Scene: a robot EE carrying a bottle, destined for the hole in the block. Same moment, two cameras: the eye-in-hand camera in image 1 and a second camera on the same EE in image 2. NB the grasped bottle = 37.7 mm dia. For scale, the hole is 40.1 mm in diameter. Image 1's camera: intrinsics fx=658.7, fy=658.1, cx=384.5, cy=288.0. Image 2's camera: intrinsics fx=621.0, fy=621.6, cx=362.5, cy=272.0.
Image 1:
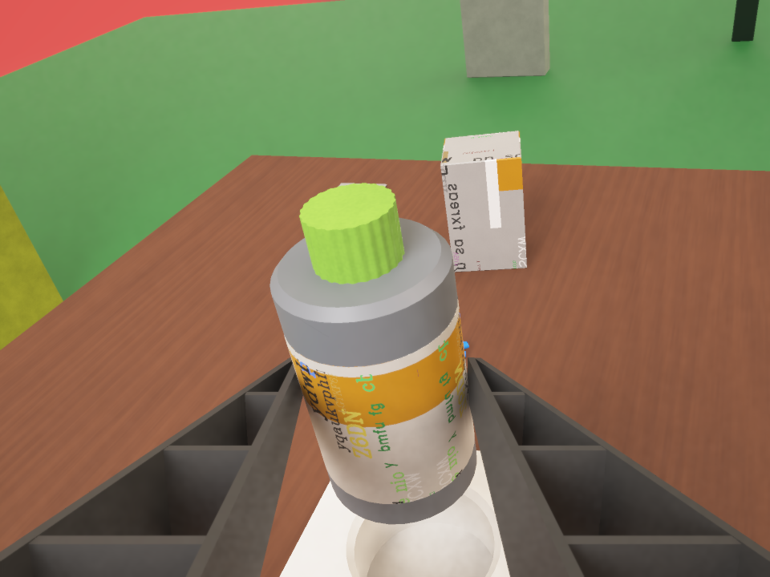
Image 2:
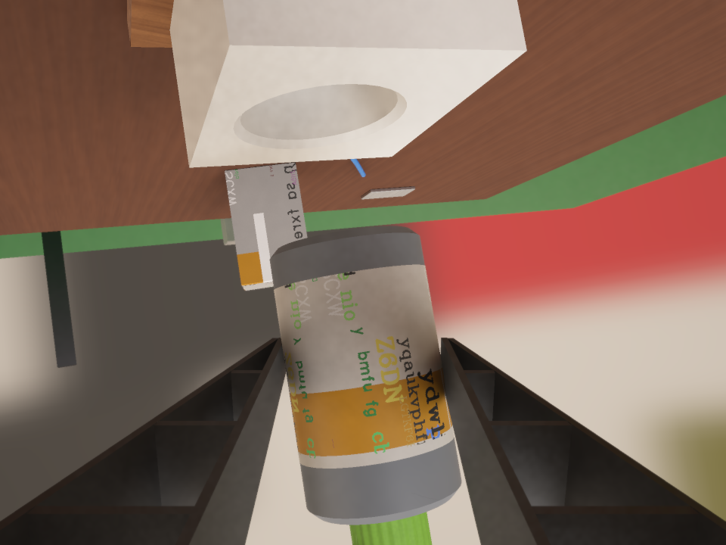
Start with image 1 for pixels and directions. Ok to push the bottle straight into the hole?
Yes. It's lined up and straight, so guide it straight in.
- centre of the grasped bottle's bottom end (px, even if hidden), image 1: [403, 465]
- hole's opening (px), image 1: [422, 539]
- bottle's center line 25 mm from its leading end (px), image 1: [388, 395]
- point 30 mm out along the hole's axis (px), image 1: [407, 469]
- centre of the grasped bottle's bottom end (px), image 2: [343, 241]
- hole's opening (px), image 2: [321, 120]
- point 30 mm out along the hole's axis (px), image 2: [339, 236]
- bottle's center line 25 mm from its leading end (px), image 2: [359, 340]
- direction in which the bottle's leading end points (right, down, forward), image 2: [-0.16, -0.98, 0.09]
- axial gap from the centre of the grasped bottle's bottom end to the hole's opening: 31.4 mm
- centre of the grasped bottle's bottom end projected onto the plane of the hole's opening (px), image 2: [324, 120]
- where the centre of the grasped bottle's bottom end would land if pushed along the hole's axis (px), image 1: [419, 539]
